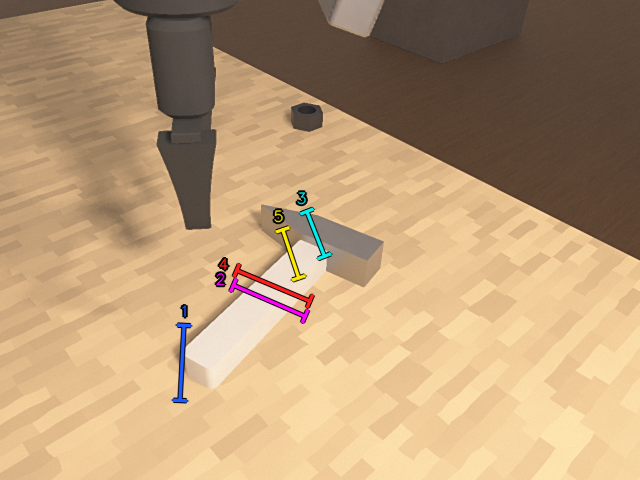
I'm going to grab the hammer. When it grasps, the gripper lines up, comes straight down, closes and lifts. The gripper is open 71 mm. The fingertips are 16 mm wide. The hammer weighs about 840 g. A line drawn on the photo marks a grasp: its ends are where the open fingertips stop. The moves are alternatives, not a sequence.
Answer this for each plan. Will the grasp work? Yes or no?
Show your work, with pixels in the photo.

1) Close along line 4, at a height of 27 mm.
Open fingertips: [236, 270] and [309, 301]
Way in: clear.
Between the pads: nothing. They close 3 mm short of it.
Answer: No

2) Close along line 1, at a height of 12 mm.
Open fingertips: [183, 325] and [180, 400]
Way in: clear.
The fingers overlap it by 12 mm from their tips.
They meet a corner or a slope.
That's too steep for friction to hold.
Answer: No
